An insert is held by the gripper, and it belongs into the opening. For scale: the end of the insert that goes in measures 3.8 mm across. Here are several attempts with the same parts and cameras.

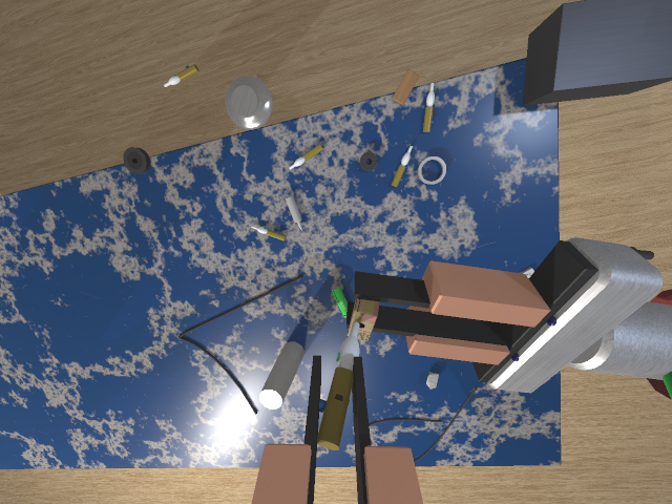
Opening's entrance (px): (361, 325)
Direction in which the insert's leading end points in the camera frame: [0.25, -0.61, 0.75]

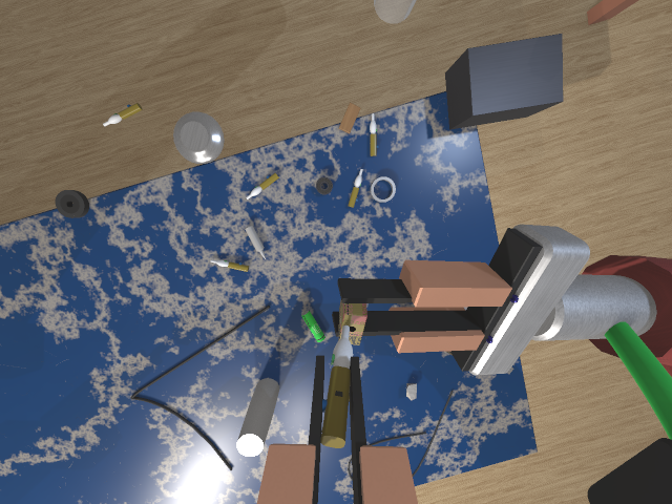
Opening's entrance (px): (351, 329)
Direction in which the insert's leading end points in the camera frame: [0.12, -0.51, 0.85]

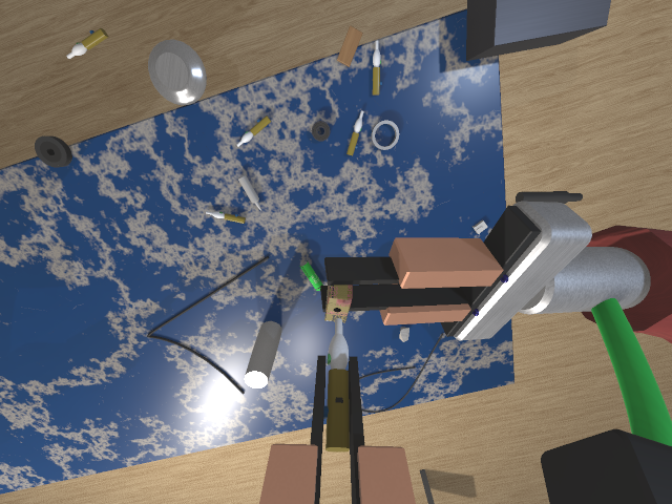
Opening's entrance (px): (337, 310)
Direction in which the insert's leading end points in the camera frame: [0.02, -0.70, 0.72]

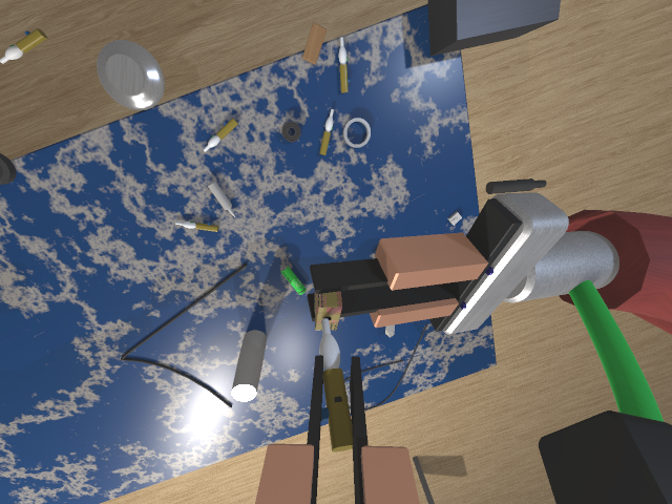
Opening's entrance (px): (327, 318)
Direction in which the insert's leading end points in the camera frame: [-0.16, -0.69, 0.70]

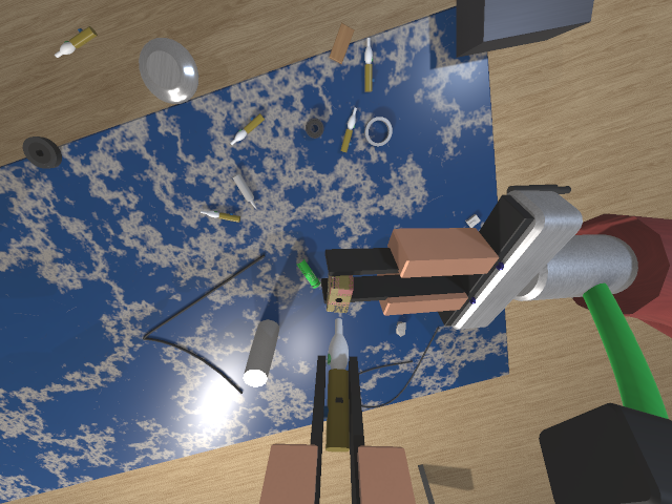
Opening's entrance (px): (338, 300)
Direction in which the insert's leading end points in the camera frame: [0.02, -0.70, 0.72]

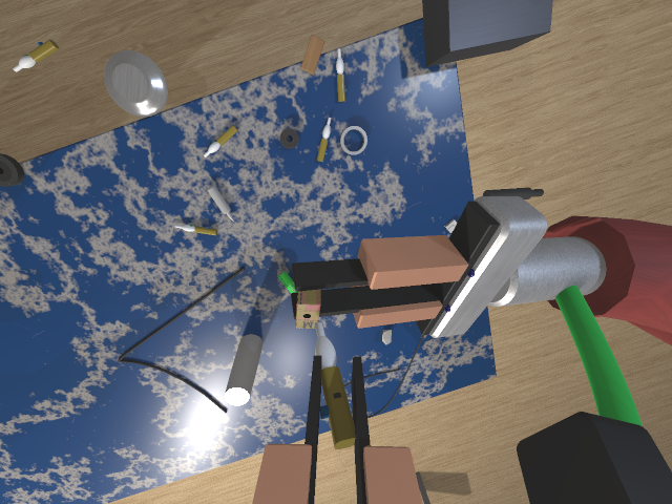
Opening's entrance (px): (307, 316)
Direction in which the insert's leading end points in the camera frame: [-0.23, -0.58, 0.78]

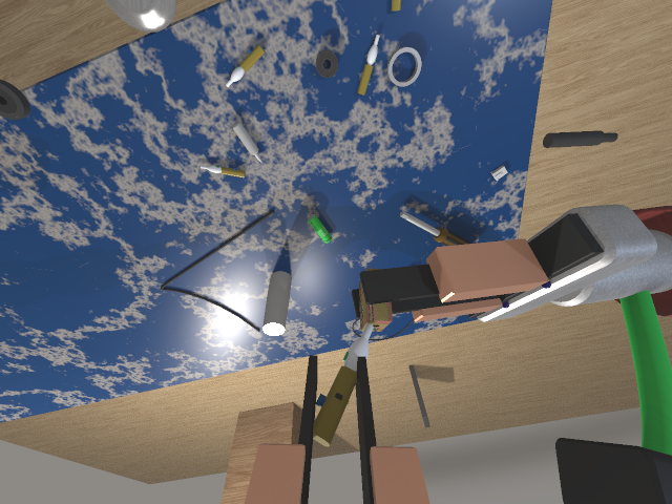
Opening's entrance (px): (375, 325)
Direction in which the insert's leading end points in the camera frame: [0.43, -0.59, 0.68]

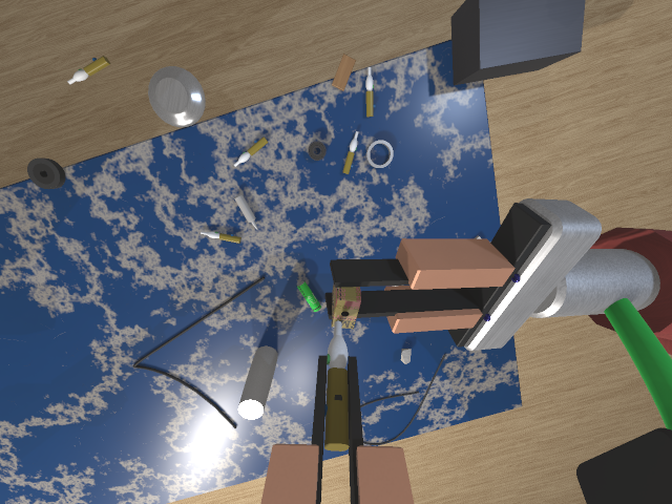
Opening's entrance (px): (345, 313)
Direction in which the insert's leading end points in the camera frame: [0.01, -0.62, 0.78]
